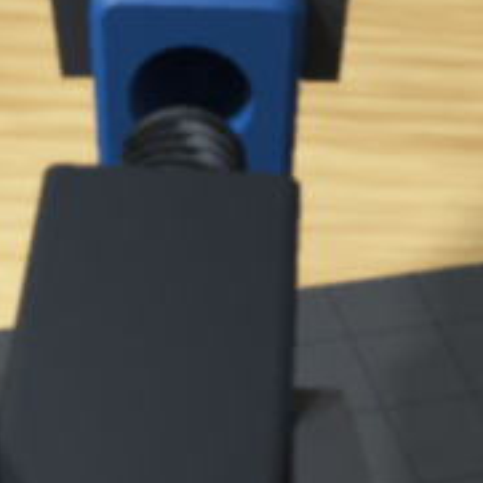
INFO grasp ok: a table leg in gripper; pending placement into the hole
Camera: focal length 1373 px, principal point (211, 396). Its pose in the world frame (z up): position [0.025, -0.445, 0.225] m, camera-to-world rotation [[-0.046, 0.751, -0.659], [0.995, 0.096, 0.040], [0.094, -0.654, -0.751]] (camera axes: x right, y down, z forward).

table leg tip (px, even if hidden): (184, 156)
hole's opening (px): (190, 100)
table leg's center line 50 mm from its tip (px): (150, 466)
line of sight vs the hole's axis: 34°
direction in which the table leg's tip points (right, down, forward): [0.06, -0.73, 0.68]
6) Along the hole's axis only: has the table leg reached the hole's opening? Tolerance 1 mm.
no
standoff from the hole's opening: 11.8 mm
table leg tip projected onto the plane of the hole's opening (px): (189, 101)
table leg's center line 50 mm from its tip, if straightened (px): (156, 461)
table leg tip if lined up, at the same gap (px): (185, 155)
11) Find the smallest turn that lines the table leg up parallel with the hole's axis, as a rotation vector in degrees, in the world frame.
[0, -1, 1]
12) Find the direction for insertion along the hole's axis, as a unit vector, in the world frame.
[-1.00, 0.00, -0.04]
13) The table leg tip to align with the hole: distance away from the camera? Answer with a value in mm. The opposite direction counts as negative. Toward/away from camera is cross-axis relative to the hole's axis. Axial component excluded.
-0.2
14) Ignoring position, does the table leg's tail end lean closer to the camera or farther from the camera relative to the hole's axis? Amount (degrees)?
farther, 1°
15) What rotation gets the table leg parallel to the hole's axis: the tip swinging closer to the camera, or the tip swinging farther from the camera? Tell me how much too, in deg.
farther, 1°
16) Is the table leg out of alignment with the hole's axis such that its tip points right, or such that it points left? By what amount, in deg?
right, 1°
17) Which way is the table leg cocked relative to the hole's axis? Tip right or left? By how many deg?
right, 1°
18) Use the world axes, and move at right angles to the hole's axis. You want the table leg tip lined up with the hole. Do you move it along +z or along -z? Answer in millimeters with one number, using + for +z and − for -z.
+0.2
